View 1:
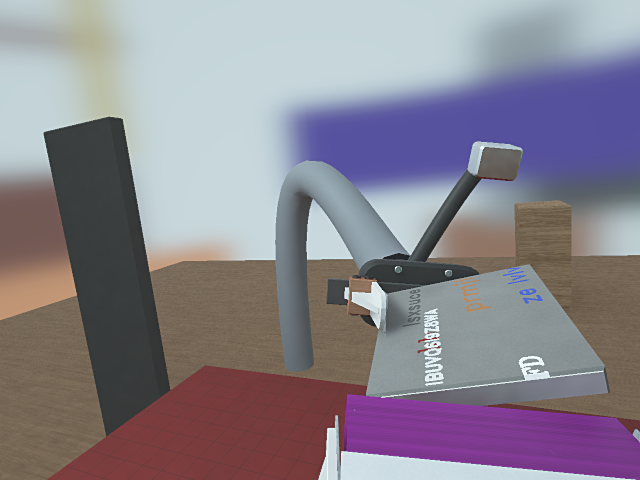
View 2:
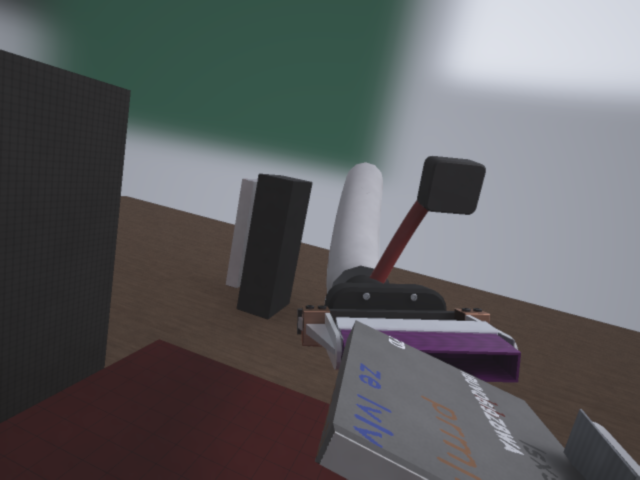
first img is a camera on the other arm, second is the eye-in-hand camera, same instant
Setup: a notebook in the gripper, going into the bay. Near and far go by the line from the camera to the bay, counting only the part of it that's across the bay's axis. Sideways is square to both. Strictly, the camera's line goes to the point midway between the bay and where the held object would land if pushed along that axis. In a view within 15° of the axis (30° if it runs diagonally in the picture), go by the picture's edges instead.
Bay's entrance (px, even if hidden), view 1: (475,425)
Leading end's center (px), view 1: (477,396)
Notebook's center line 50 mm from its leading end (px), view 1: (463,325)
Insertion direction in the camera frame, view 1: [-0.07, 0.24, -0.97]
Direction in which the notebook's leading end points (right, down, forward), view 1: [-0.25, 0.29, -0.92]
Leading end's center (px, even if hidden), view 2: (432,367)
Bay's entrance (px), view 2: (432,365)
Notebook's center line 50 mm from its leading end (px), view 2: (454,425)
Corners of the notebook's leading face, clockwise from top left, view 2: (356,321), (520,400), (512,416), (348,337)
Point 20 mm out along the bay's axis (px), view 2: (447,386)
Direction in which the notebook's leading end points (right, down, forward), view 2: [0.15, -0.04, 0.99]
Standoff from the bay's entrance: 10.6 mm
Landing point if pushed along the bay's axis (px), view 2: (425,357)
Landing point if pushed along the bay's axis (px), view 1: (488,417)

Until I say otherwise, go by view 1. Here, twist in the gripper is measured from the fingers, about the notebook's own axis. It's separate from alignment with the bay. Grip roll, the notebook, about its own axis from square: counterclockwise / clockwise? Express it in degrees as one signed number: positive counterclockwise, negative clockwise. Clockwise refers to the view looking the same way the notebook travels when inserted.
-22.0

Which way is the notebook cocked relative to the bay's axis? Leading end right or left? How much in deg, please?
Left, 10.6 deg

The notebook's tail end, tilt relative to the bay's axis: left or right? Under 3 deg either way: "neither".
Right

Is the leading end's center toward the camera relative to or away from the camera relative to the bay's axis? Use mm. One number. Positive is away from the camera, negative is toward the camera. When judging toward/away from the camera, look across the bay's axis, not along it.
-1.4

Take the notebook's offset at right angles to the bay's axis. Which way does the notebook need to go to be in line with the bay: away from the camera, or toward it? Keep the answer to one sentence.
It needs to go away from the camera.

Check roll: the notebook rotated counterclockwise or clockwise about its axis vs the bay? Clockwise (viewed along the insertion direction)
Clockwise

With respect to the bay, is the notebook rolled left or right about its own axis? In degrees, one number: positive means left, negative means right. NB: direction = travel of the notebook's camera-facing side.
21.7

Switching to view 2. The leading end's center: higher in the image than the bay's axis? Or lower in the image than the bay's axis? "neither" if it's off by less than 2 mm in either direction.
Higher

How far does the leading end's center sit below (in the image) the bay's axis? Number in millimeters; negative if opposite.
-3.8
